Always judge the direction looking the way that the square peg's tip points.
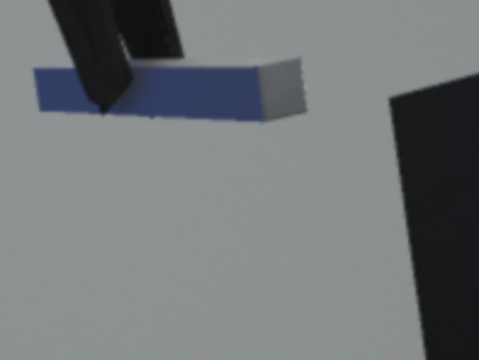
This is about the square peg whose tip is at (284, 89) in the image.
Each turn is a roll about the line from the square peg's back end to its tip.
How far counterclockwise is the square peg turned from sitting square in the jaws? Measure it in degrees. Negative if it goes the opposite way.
-14

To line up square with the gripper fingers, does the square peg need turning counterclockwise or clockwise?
Counterclockwise
